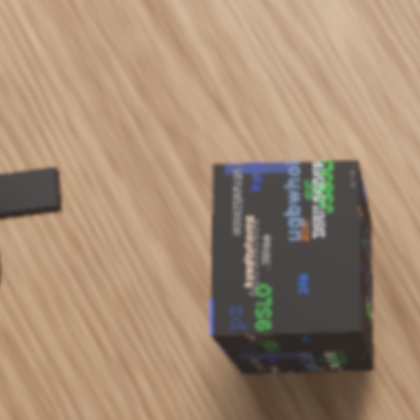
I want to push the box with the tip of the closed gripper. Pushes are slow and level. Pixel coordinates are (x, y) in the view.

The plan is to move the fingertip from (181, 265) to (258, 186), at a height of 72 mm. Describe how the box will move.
It slides, and turns clockwise by about 30° (seen from above).
